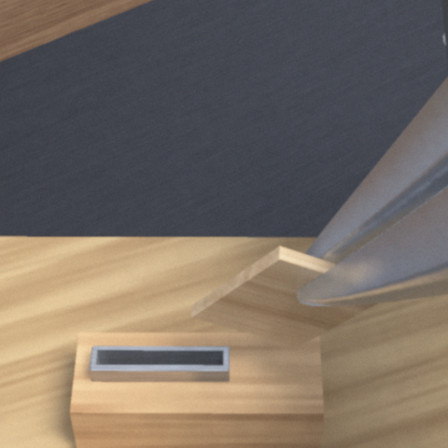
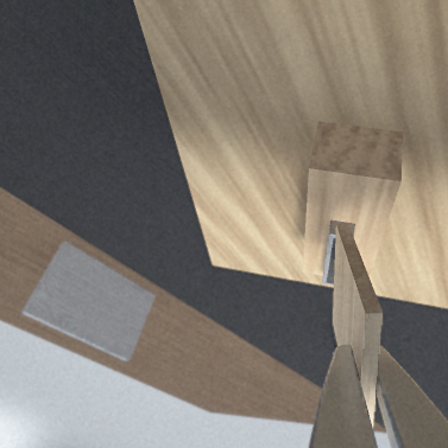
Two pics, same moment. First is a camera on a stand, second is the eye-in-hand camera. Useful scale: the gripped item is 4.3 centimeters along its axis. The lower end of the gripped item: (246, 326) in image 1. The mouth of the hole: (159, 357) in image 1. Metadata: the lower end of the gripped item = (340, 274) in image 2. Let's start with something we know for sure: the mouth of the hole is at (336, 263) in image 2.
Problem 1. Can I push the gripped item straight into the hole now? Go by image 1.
No. Swing the gripped item's tail end 32° left and 15° to the far side, pivoting on its leading end. Roll it 3° clockwise, as seen from its tail end. Shift the gripped item 24.8 mm left and 2.2 mm to the far side. Then push it straight in.
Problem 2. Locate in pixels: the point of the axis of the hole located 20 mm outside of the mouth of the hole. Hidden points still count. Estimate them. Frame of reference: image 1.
(156, 316)
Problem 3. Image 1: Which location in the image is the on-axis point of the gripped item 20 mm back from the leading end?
(286, 302)
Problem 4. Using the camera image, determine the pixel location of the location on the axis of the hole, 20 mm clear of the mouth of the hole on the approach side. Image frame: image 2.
(329, 313)
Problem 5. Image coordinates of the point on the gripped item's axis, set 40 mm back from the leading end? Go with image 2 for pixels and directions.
(366, 370)
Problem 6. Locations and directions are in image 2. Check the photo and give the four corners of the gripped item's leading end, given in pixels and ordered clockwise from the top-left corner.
(336, 223), (348, 223), (343, 321), (332, 321)
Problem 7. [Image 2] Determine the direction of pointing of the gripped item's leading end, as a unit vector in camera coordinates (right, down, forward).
[0.00, -0.33, 0.94]
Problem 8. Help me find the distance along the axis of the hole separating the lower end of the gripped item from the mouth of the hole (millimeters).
16.6 mm
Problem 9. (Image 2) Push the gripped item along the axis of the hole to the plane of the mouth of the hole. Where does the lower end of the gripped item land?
(345, 230)
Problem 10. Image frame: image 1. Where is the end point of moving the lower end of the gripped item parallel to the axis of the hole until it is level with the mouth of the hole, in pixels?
(245, 360)
